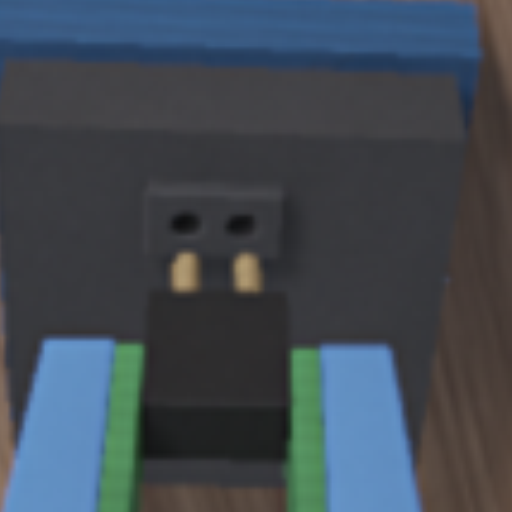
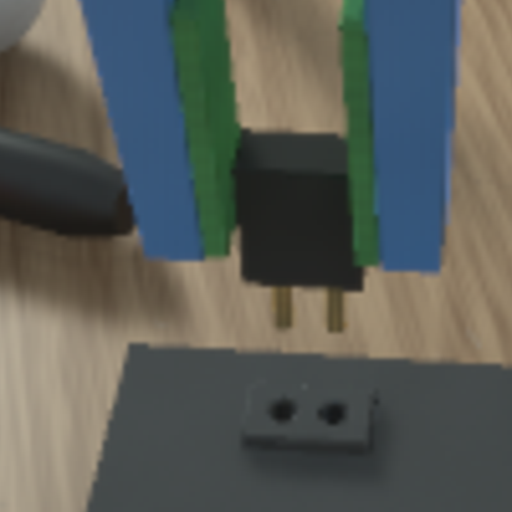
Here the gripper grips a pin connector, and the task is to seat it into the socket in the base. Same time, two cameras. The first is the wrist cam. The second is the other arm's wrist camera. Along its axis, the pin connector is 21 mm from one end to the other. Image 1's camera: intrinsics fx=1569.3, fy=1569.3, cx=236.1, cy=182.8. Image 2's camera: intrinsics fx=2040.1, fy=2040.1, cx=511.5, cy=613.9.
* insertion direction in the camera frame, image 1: [0.01, -0.60, 0.80]
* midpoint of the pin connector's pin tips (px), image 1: (217, 263)
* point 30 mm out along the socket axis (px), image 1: (205, 476)
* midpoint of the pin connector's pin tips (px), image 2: (310, 325)
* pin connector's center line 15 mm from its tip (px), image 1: (216, 382)
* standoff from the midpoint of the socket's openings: 0.88 cm
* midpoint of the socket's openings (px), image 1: (214, 227)
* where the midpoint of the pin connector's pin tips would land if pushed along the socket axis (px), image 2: (316, 388)
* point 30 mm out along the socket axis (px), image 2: (284, 176)
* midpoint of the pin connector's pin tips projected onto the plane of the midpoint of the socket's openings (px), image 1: (219, 199)
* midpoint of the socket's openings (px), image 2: (308, 411)
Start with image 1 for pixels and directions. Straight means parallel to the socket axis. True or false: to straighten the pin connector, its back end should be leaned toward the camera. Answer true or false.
false
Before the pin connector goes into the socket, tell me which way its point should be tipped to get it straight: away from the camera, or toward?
Toward
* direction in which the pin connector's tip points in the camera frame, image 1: [-0.01, -0.57, 0.82]
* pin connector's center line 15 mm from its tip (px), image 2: (302, 202)
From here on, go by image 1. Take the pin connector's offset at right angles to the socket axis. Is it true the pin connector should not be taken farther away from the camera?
No
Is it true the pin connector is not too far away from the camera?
Yes
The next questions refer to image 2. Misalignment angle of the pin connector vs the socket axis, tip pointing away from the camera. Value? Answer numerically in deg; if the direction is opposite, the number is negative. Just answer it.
-2
